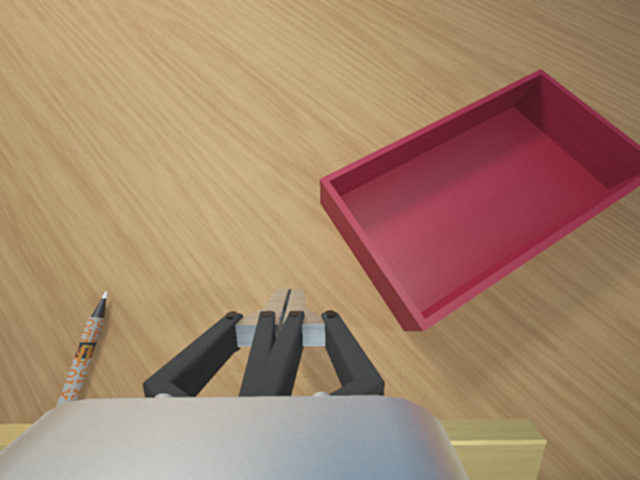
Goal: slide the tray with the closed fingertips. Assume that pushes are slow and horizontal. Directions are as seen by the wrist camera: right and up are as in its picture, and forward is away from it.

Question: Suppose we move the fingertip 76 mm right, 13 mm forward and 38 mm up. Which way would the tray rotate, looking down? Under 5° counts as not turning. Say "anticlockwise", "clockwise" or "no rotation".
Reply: no rotation
